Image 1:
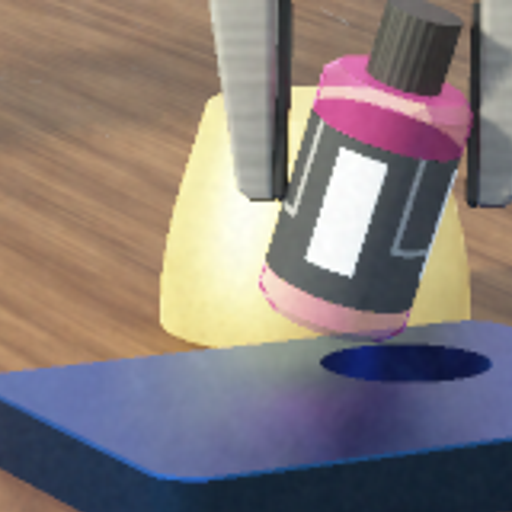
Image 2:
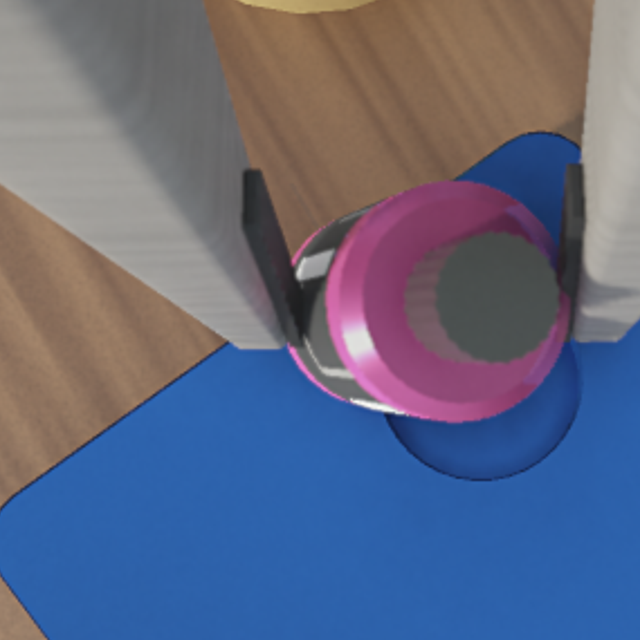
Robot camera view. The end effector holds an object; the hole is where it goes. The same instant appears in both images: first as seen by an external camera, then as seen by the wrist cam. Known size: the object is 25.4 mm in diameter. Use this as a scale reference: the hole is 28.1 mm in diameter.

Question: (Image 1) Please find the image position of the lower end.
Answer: (328, 315)

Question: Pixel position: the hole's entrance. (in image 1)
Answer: (406, 362)

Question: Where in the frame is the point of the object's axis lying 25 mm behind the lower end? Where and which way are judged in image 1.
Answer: (373, 174)

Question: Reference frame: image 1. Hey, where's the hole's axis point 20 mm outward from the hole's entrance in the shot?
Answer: (407, 241)

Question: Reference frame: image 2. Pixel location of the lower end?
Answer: (374, 309)

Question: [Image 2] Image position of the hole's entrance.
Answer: (480, 378)

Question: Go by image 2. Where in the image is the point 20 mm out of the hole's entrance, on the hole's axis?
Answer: (479, 370)

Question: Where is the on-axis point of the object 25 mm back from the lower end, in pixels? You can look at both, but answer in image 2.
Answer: (423, 305)

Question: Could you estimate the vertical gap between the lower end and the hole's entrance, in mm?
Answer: 5.5

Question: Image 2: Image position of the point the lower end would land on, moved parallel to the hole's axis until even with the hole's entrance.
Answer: (377, 313)

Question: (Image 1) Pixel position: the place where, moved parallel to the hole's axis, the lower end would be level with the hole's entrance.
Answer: (328, 348)

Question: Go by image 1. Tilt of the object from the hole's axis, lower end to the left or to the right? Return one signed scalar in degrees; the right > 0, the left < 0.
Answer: -17

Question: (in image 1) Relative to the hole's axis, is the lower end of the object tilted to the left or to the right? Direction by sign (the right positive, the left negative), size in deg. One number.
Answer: -17

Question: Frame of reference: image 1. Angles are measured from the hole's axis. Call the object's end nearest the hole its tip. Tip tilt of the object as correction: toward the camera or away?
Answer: As correction, the tip should be tilted 6° toward the camera.

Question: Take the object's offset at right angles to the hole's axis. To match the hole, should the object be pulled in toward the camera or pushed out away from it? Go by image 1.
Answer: Pulled in

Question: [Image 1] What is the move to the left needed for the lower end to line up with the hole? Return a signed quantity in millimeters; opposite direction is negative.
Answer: -12.8

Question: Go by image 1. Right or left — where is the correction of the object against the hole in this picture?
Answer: Right

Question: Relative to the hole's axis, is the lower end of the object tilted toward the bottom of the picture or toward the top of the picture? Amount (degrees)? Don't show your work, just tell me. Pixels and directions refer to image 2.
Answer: 4 deg up

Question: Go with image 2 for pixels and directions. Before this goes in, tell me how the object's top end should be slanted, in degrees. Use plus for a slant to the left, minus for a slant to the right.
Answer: +17°

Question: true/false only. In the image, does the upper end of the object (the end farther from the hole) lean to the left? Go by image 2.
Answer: false
